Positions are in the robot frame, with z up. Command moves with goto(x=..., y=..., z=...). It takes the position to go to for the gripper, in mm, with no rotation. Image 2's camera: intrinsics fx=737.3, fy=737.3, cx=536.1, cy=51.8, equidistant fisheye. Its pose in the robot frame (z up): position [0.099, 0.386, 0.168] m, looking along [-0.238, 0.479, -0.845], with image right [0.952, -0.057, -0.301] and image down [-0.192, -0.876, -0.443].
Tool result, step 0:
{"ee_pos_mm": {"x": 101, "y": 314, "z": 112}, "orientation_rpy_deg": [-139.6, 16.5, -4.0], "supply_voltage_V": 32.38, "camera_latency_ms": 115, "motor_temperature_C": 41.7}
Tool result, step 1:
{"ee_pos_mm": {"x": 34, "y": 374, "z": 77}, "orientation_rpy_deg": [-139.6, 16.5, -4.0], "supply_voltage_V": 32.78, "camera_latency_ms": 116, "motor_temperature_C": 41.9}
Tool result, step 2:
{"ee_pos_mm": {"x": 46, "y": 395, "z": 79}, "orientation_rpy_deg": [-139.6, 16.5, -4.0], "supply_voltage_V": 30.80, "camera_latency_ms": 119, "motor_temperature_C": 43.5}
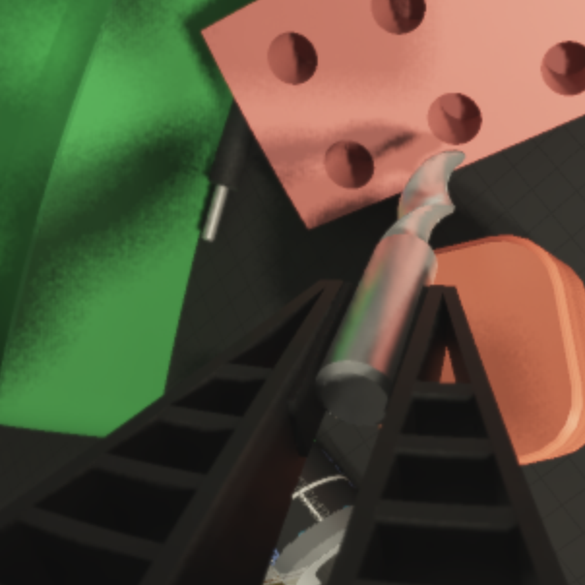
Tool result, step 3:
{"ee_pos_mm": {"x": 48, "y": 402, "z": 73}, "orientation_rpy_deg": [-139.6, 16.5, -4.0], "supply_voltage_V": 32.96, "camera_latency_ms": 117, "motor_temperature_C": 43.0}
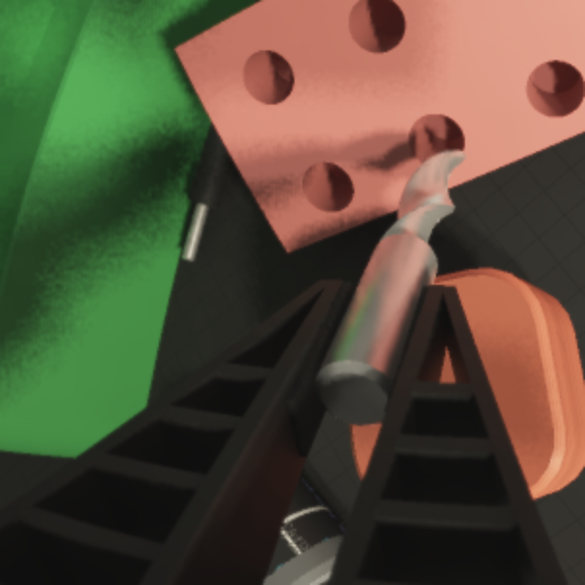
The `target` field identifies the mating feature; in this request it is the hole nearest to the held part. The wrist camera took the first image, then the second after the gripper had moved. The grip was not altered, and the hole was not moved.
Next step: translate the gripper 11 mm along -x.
goto(x=37, y=402, z=73)
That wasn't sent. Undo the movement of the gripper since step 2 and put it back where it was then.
goto(x=46, y=395, z=79)
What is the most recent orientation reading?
[-139.6, 16.5, -4.0]
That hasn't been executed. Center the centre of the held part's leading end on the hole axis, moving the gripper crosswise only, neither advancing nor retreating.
goto(x=45, y=403, z=74)
